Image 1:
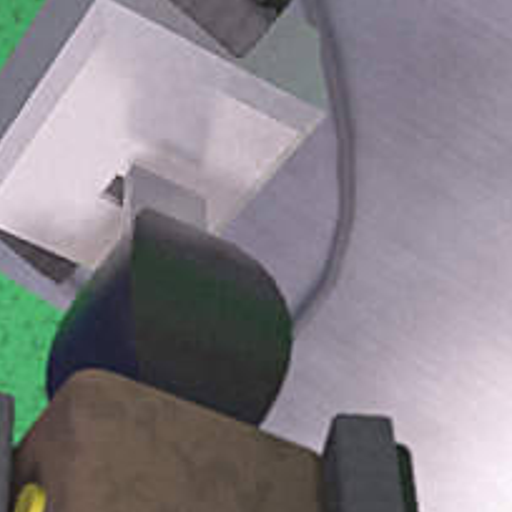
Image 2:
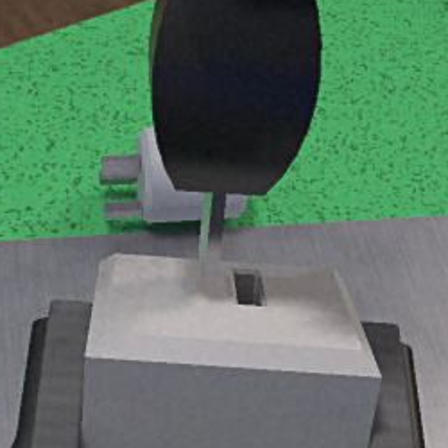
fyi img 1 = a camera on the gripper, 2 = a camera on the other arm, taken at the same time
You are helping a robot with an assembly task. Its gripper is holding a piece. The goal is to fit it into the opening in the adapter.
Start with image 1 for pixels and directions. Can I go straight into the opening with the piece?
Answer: Not yet. Twist the piece 2 degrees clockwise, as seen from its tail end. Shift the piece 1.5 mm left and 5.2 mm to the far side. Then slide it straight in.
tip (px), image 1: [165, 184]
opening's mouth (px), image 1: [151, 205]
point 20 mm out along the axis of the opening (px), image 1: [151, 343]
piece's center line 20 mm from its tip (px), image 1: [166, 326]
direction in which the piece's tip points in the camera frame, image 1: [0.03, -0.80, 0.60]
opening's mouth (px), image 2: [247, 286]
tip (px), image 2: [207, 267]
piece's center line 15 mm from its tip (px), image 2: [220, 140]
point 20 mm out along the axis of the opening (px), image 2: [268, 119]
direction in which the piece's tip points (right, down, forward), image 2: [-0.07, 0.87, 0.48]
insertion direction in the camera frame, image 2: [-0.07, 0.87, 0.48]
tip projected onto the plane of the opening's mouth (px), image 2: [205, 288]
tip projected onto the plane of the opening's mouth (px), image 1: [165, 167]
